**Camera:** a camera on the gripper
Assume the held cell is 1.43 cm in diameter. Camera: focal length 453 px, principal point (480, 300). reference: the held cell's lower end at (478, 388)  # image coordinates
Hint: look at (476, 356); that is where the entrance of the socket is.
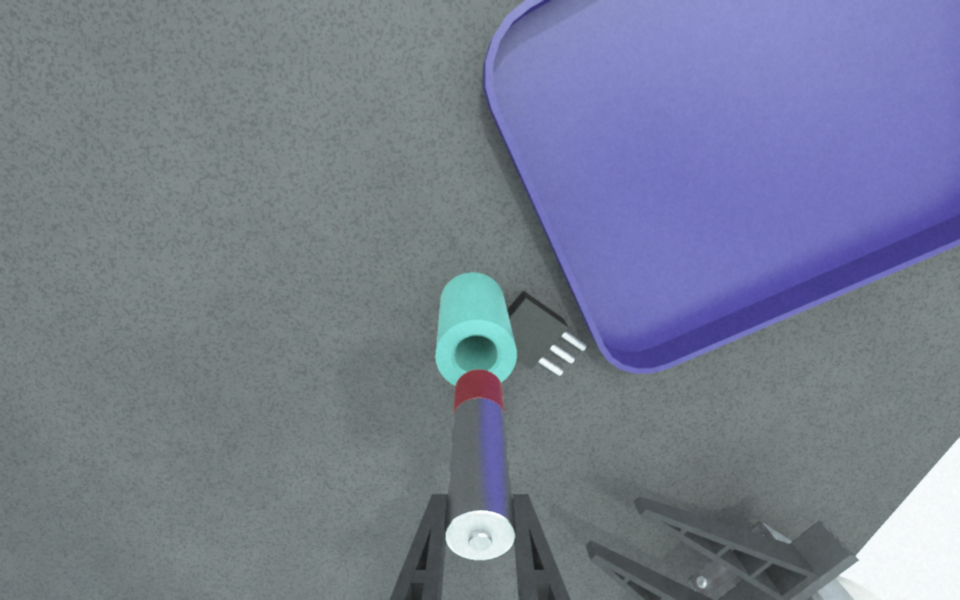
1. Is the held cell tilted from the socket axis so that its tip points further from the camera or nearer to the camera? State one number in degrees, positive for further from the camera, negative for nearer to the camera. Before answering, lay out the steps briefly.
If it were straight, the held cell would be seen about 34° from end-on
It's seen about 36° from end-on
Its back end leans 36 - 34 = 2° further from the camera, so its tip points nearer to the camera
So: -2
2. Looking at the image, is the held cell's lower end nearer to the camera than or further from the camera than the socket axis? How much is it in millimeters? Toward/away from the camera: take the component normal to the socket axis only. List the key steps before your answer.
Tip at (478, 388), socket at (476, 356)
Gap along the axis ≈ 19.3 mm
Pushed straight in, it lands at (476, 355)
Its miss has a component of 0.6 px nearer to the camera
Scale that way ≈ 2.55 px/mm
Offset = 0.6 / 2.55 = 0.2 mm
So: nearer, 0.2 mm
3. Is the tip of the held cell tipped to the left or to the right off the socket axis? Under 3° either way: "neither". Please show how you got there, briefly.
Tip at (478, 388)
50 mm back along its center line: (480, 537)
If it were straight, that would be at (489, 531)
The difference has a component of 9.6 px to the left
At about 4.98 px/mm, that's 9.6 / 4.98 = 1.9 mm
Its back end leans asin(1.9 / 50) = 2° that way, so its tip points to the right
So: neither
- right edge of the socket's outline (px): (498, 354)
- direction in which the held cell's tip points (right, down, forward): [-0.01, -0.43, 0.90]
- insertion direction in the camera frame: [-0.04, -0.40, 0.92]
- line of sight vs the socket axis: 30°
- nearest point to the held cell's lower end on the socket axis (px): (478, 389)
